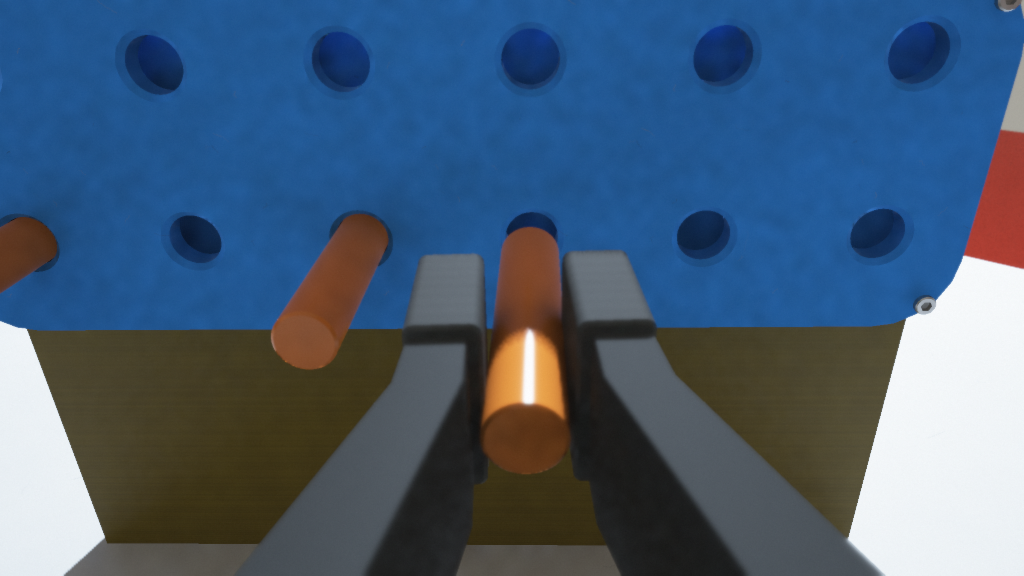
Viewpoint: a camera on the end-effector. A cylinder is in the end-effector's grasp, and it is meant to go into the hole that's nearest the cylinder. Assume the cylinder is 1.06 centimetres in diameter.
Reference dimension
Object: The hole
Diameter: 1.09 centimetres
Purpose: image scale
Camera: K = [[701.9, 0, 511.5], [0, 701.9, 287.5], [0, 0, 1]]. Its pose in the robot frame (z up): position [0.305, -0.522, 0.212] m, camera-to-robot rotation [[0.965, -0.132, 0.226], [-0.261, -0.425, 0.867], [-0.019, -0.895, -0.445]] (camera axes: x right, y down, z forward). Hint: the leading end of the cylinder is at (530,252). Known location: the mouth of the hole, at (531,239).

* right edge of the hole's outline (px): (558,238)
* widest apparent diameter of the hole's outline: 53 px
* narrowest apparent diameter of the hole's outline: 48 px
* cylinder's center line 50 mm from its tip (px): (525,423)
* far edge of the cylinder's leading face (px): (530,276)
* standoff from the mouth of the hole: 16.4 mm
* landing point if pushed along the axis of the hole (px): (530,220)
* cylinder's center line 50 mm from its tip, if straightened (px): (529,419)
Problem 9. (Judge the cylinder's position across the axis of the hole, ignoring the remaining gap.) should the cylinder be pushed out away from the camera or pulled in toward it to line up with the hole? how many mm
pushed out away from the camera, 4.0 mm
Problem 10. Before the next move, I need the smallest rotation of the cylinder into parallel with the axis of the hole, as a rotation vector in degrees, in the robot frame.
[-1, 0, 1]
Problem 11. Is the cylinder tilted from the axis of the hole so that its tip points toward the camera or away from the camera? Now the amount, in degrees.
toward, 1°
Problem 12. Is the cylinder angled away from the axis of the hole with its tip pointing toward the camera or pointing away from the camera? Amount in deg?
toward, 1°
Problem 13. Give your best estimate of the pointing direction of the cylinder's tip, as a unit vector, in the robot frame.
[0.29, 0.96, 0.01]
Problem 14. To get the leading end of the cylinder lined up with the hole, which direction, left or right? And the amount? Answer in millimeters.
right, 0.3 mm
